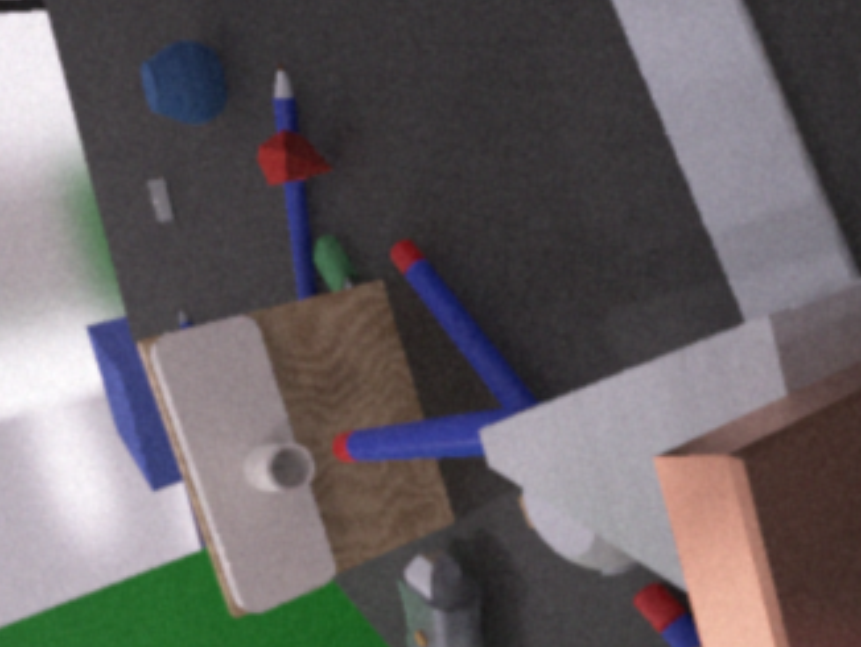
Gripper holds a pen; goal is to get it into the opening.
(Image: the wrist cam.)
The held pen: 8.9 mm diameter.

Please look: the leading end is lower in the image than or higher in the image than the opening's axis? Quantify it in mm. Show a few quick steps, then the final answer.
Leading end at [345, 446], opening at [290, 467]
Gap along the axis ≈ 12.7 mm
Pushed straight in, it lands at [329, 448]
Its miss has a component of 17.3 px up in the image
Scale that way ≈ 3.26 px/mm
Offset = 17.3 / 3.26 = 5.3 mm
Answer: higher, 5.3 mm

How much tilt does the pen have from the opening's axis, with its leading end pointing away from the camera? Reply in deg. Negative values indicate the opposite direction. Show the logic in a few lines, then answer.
If it were straight, the pen would be seen about 23° from end-on
It's seen about 24° from end-on
Its back end leans 24 - 23 = 1° away from the camera, so its leading end points toward the camera
Answer: -1

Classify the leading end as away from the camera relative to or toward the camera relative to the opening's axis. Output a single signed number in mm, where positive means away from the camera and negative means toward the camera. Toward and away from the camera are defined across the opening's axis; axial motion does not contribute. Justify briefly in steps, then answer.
Leading end at [345, 446], opening at [290, 467]
Gap along the axis ≈ 12.7 mm
Pushed straight in, it lands at [329, 448]
Its miss has a component of 39.9 px away from the camera
Scale that way ≈ 3.08 px/mm
Offset = 39.9 / 3.08 = 13.0 mm
Answer: 13.0

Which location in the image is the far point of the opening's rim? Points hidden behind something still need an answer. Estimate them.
[309, 466]

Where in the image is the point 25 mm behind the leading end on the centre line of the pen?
[383, 443]

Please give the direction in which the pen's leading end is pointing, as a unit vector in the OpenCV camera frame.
[-0.44, 0.03, 0.90]

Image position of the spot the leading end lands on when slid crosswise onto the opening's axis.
[304, 467]

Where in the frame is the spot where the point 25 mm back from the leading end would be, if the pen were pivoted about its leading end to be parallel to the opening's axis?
[381, 443]
